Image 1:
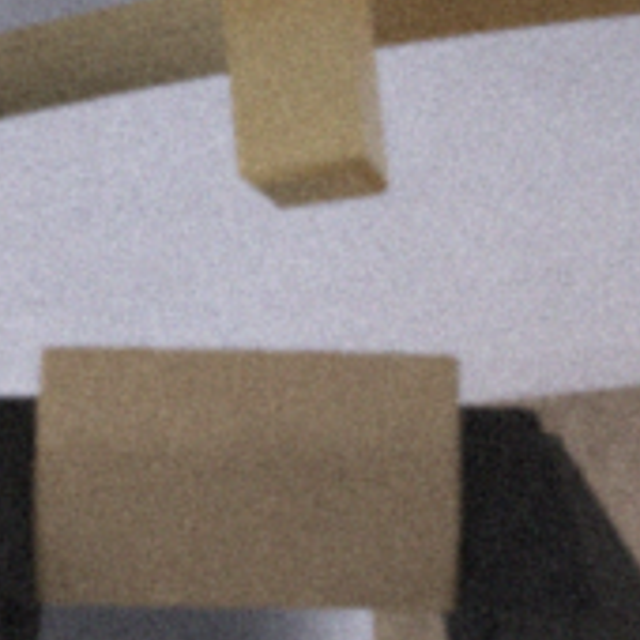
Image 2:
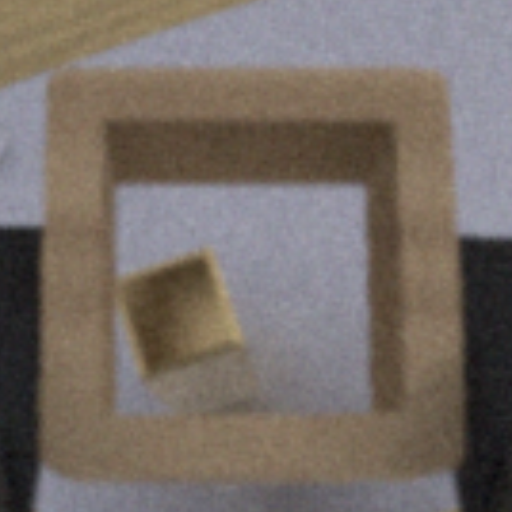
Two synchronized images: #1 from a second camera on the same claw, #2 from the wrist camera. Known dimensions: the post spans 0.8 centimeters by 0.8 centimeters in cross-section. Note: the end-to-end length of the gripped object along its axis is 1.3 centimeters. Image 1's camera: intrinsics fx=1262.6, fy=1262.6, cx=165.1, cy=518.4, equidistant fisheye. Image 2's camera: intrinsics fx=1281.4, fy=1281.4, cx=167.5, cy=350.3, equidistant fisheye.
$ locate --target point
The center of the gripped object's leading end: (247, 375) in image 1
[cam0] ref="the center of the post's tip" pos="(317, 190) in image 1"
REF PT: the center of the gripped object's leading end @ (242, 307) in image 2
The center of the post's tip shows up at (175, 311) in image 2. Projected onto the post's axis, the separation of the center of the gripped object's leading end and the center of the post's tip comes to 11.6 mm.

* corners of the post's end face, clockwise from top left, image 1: (251, 186), (358, 170), (379, 195), (280, 209)
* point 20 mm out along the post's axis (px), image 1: (344, 509)
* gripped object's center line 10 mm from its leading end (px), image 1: (243, 542)
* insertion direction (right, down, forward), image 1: [-0.07, -1.00, 0.01]
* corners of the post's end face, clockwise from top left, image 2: (118, 283), (205, 254), (234, 339), (146, 369)
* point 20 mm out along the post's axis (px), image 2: (138, 250)
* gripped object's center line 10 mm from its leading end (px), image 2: (249, 275)
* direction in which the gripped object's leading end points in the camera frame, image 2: [0.02, 0.14, 0.99]
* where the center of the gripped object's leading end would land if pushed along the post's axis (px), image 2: (251, 335)
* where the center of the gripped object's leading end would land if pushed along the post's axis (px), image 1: (231, 188)

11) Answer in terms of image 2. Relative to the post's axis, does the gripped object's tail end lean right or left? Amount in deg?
5° right

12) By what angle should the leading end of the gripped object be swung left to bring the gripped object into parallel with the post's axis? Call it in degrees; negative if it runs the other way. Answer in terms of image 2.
-5

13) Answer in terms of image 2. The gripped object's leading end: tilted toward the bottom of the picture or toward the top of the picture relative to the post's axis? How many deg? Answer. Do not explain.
0°

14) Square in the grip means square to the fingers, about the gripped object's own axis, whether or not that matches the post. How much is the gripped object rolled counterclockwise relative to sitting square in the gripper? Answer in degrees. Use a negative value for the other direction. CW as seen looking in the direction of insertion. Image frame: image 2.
+1

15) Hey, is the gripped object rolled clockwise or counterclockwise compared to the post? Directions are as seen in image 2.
clockwise

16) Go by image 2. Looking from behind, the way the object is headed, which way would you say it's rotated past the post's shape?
Clockwise.

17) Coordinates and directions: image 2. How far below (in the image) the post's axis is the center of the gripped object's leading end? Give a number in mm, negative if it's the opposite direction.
+1.8

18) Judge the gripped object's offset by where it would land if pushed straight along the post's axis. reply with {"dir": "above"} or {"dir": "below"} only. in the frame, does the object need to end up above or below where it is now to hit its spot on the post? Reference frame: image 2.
{"dir": "above"}
